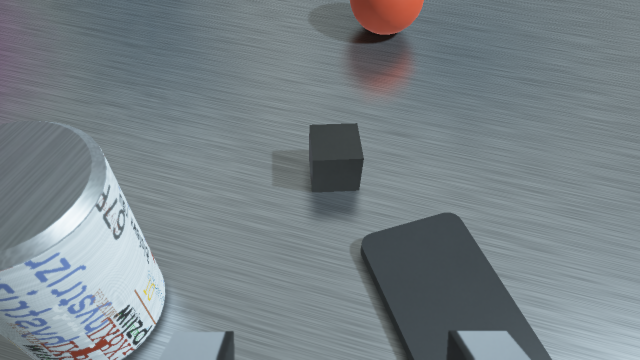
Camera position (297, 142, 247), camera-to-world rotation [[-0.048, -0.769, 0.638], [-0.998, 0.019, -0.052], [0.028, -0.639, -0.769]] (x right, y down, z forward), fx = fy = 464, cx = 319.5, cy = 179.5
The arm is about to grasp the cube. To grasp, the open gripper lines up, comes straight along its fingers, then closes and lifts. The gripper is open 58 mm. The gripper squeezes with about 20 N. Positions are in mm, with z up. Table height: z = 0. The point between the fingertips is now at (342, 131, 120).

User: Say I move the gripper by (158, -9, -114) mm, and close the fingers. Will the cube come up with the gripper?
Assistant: Yes.
